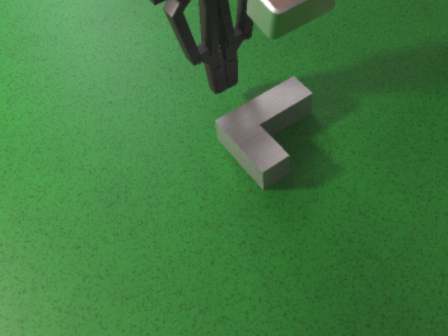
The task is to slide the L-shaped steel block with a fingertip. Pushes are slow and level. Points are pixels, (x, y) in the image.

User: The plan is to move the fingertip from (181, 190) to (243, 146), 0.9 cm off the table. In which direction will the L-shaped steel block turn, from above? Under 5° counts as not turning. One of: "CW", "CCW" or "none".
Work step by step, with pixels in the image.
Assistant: In the image, it goes mostly right.
The center of mass is at (264, 128).
The push's line passes through the center of mass.
Pushing right, through the center of mass, slides it with almost no turn.
Answer: none
